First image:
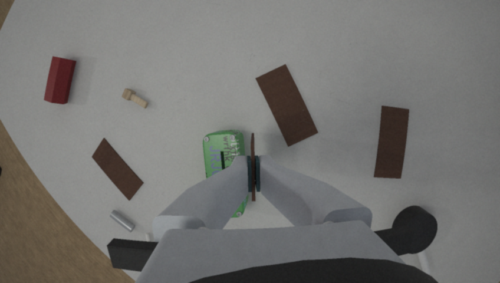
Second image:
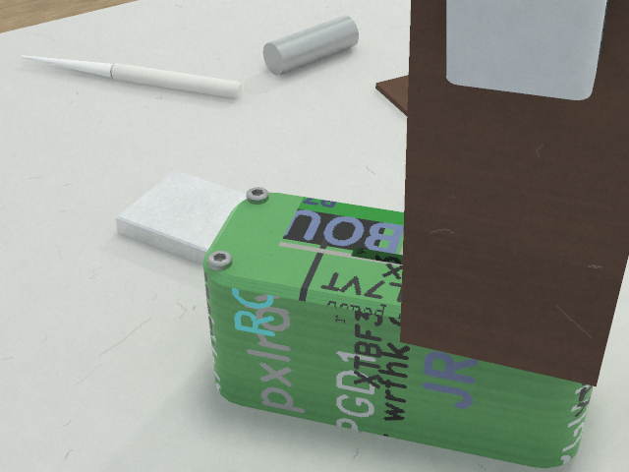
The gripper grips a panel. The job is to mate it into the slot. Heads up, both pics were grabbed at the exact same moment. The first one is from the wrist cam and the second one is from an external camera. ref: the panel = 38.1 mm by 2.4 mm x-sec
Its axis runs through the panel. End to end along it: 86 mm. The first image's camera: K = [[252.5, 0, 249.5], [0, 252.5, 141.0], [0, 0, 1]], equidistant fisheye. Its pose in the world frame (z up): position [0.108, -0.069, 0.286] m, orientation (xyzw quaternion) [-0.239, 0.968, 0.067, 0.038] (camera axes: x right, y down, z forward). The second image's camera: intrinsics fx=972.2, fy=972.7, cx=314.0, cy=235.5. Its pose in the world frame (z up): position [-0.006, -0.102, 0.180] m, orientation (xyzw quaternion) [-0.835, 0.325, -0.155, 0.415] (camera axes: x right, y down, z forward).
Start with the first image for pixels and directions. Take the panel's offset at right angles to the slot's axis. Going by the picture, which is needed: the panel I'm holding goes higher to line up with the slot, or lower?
lower

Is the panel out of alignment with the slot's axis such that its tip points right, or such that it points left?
left

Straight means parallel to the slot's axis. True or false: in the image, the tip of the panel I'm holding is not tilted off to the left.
False

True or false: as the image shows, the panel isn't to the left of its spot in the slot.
True

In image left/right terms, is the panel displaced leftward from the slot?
No

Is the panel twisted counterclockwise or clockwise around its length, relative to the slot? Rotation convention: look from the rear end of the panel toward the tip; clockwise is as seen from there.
clockwise

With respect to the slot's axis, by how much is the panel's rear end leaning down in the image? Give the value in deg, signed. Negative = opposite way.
0
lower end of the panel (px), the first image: (253, 152)
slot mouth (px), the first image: (223, 170)
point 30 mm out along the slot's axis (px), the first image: (216, 177)
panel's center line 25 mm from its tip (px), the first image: (253, 156)
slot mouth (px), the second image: (436, 265)
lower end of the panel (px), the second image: (496, 360)
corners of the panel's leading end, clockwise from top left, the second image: (403, 334), (597, 378), (596, 387), (399, 342)
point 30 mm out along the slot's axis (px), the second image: (445, 153)
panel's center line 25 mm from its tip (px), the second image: (509, 267)
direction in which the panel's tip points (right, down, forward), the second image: [0.04, 0.74, 0.67]
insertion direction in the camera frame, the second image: [0.01, 0.79, 0.61]
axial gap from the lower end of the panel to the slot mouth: 5.2 mm
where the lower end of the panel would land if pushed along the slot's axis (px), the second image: (493, 379)
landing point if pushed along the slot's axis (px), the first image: (253, 151)
